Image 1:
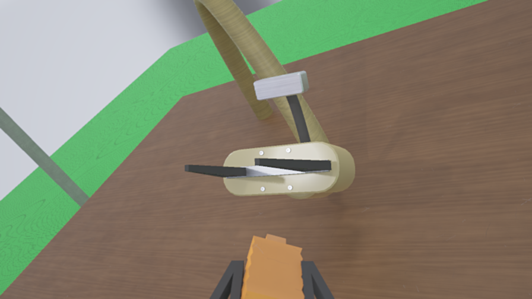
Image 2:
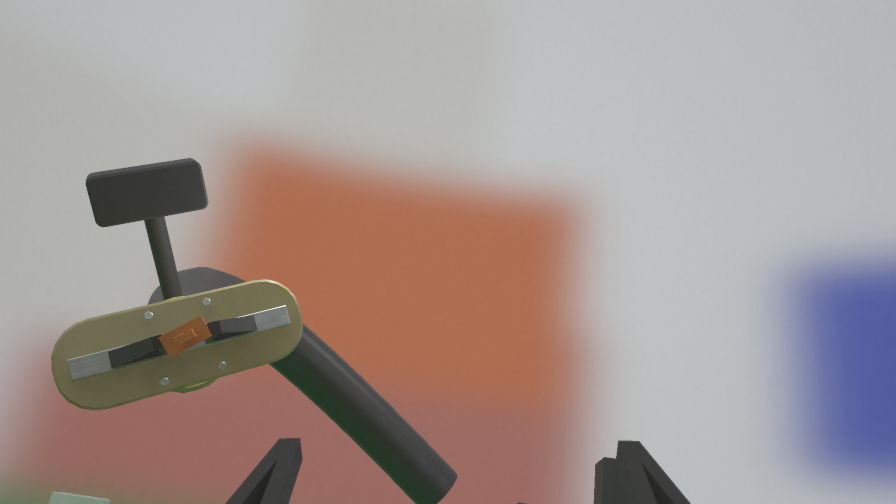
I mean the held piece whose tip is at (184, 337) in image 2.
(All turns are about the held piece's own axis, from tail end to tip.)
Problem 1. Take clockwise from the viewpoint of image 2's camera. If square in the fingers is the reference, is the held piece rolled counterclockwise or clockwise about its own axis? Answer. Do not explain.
counterclockwise
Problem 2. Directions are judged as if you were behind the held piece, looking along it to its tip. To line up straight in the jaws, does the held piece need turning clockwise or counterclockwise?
counterclockwise
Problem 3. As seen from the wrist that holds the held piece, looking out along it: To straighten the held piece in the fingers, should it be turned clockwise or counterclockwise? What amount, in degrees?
counterclockwise, 14.8°
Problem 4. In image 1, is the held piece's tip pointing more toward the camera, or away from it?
away
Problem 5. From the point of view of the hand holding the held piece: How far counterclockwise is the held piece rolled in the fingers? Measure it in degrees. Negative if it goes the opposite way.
-14.8
